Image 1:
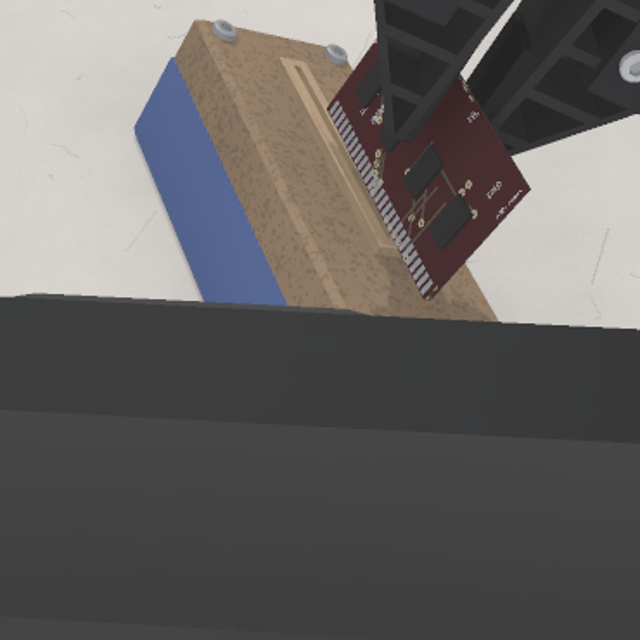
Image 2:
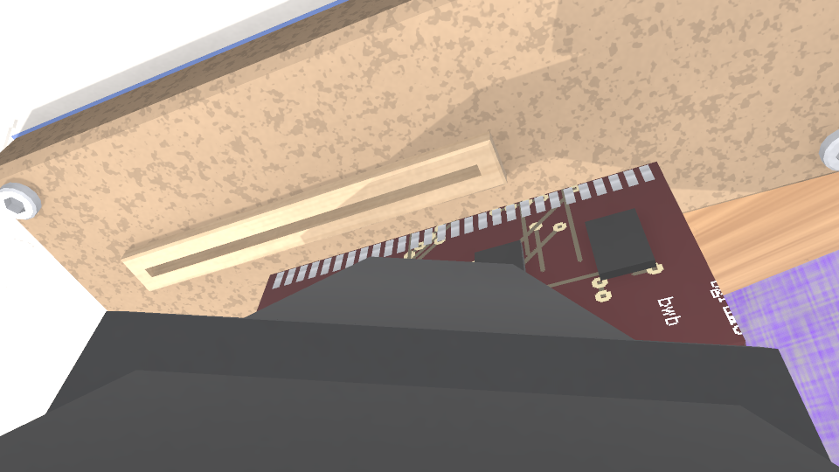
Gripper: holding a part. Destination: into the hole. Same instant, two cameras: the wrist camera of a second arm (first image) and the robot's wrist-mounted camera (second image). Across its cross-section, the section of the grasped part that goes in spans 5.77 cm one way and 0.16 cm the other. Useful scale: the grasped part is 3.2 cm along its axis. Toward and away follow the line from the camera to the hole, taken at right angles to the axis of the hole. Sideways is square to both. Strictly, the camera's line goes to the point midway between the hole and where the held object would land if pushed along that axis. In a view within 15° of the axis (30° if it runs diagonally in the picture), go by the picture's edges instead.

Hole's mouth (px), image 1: (341, 147)
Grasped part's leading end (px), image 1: (374, 199)
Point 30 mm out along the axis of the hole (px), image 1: (412, 42)
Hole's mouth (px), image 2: (300, 225)
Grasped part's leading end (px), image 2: (449, 226)
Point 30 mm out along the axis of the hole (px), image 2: (247, 383)
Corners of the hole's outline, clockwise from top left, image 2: (147, 268), (473, 165), (477, 176), (154, 276)
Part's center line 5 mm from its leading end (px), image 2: (449, 247)
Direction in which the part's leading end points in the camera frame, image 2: [0.04, -0.60, 0.80]
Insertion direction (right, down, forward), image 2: [0.05, -0.63, 0.78]
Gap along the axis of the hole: 4.7 mm
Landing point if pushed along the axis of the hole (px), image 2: (450, 206)
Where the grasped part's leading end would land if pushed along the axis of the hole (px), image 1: (363, 215)
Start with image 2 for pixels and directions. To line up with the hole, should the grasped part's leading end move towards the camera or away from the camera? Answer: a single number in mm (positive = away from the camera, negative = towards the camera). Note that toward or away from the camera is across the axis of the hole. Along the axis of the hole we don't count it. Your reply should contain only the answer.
+8.9
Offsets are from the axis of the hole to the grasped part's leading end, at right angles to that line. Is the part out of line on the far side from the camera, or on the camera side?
On the camera side, 8.9 mm.
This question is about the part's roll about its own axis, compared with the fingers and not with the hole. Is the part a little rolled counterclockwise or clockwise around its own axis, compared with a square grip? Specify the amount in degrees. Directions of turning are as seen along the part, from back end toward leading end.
Counterclockwise, 23.0°
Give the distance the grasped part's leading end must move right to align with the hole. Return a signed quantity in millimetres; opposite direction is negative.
-21.6
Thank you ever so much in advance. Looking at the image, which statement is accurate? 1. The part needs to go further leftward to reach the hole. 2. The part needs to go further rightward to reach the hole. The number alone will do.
1
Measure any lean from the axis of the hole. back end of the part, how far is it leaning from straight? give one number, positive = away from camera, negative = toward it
-2.2°
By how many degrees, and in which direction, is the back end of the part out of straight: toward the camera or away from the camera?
2.2°, toward the camera
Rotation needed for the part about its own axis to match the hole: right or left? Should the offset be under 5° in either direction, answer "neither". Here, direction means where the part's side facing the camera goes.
neither
